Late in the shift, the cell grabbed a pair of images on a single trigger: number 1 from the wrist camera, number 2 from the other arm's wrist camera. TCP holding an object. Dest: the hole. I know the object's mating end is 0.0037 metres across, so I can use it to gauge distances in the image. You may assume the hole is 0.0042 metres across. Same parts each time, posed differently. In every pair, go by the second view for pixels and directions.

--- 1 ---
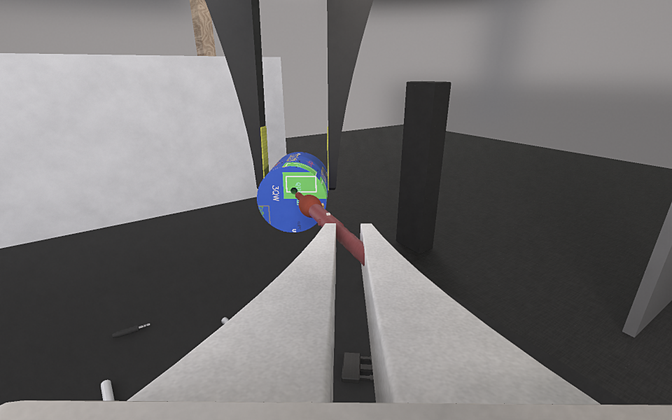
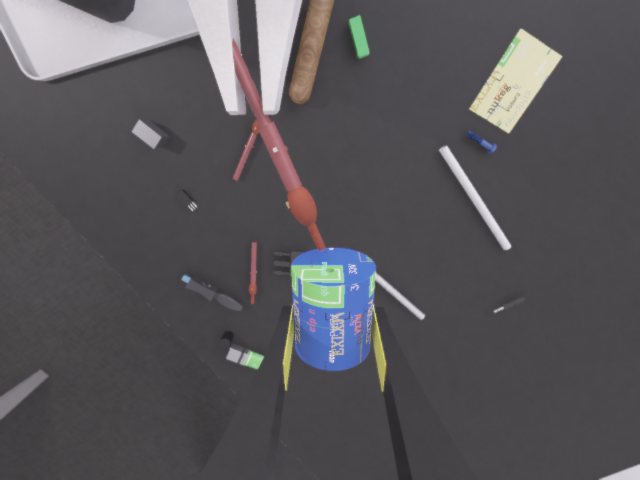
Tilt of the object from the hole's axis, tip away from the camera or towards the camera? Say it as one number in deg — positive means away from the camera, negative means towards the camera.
2
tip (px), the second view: [321, 248]
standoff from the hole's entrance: 11.4 mm

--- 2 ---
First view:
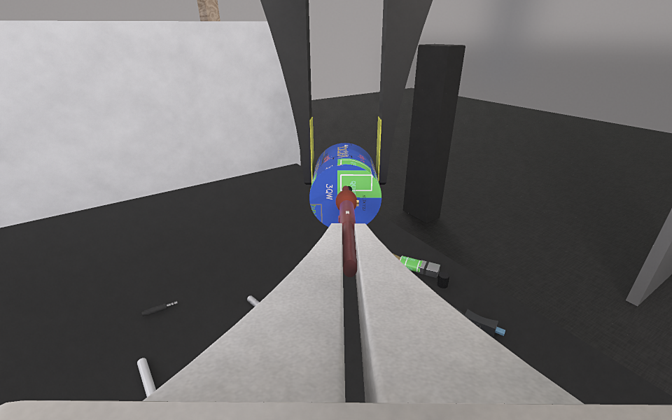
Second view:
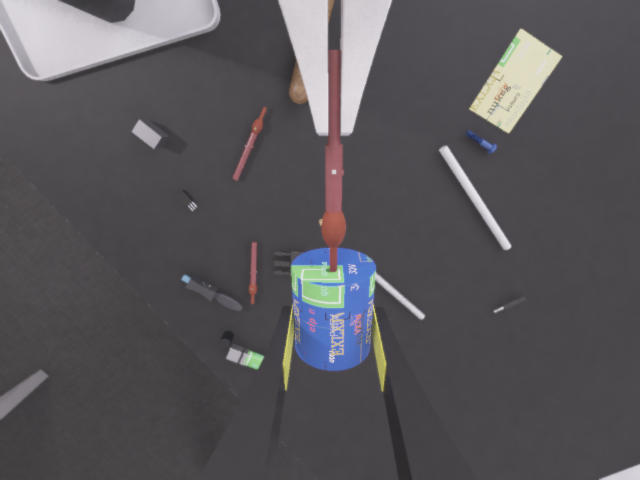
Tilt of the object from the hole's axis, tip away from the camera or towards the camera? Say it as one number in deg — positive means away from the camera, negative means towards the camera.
5
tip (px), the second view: [333, 270]
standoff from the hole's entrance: 0.3 mm

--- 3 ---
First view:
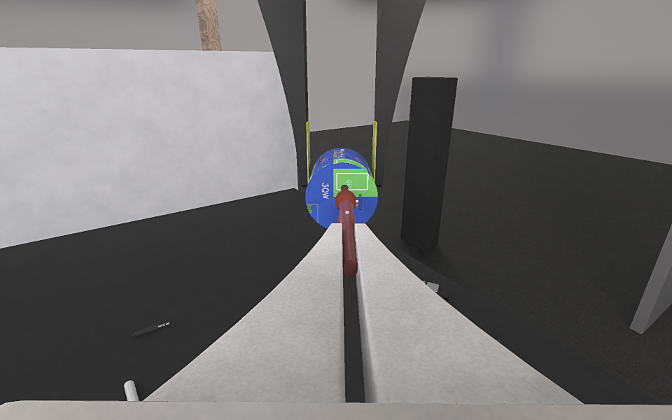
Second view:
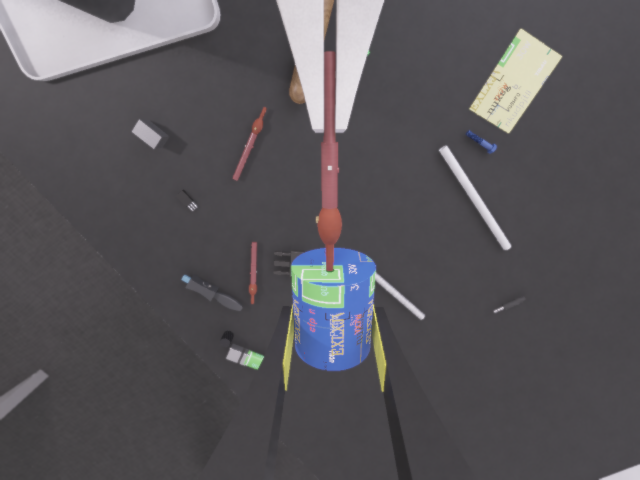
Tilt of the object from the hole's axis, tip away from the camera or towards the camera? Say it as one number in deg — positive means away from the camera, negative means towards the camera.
0
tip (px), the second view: [329, 269]
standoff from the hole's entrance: 0.4 mm

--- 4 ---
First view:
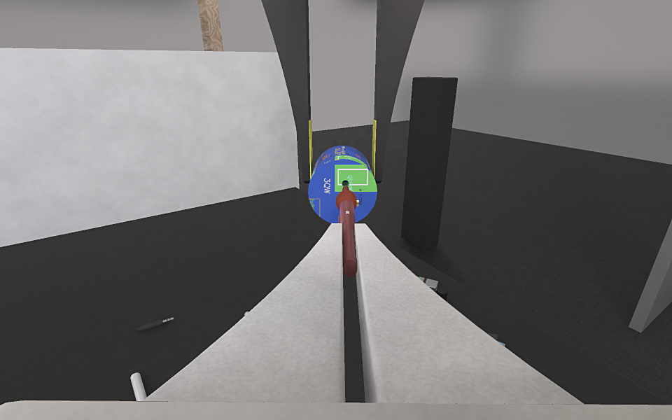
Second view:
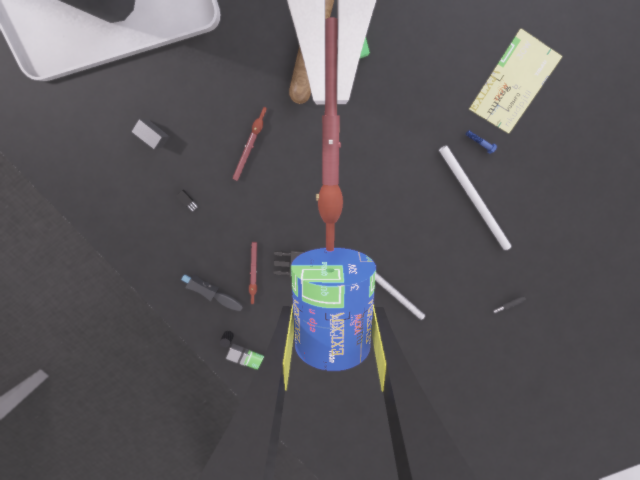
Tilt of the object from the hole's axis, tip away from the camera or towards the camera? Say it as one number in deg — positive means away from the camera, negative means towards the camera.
0
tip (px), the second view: [330, 249]
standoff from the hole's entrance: 10.4 mm

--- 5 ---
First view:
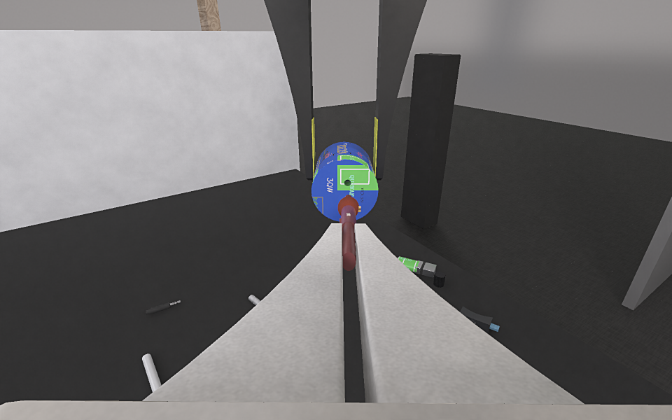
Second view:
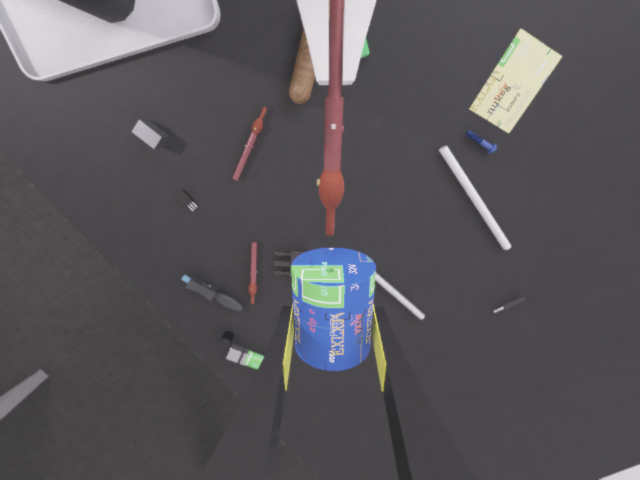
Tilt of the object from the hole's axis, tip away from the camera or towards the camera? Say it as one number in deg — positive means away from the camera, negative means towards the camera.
9
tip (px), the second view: [329, 233]
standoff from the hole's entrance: 17.3 mm

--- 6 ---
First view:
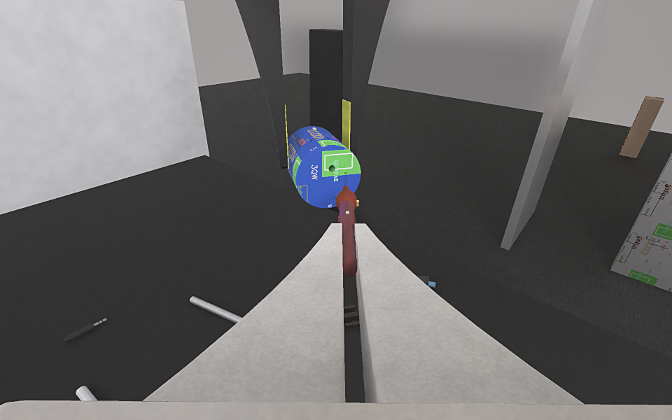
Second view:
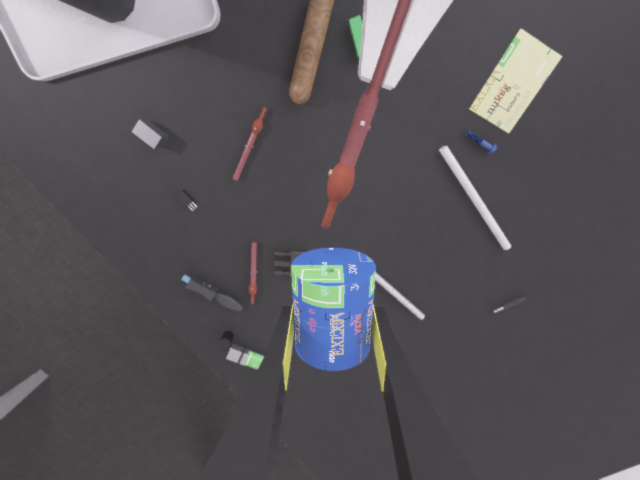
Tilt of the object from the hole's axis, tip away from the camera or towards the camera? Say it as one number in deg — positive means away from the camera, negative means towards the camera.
7
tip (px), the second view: [325, 226]
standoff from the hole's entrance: 20.2 mm
